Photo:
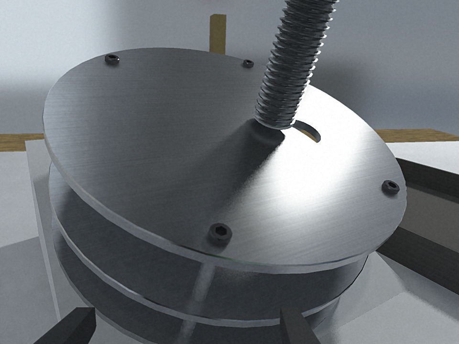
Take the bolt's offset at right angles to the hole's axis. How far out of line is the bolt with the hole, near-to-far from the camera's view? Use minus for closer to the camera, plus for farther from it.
-4 mm
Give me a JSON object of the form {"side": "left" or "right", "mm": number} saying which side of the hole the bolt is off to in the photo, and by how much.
{"side": "left", "mm": 14}
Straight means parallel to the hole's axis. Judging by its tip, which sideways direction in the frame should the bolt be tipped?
Left
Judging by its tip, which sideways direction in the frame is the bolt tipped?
Right
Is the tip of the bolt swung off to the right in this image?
Yes.
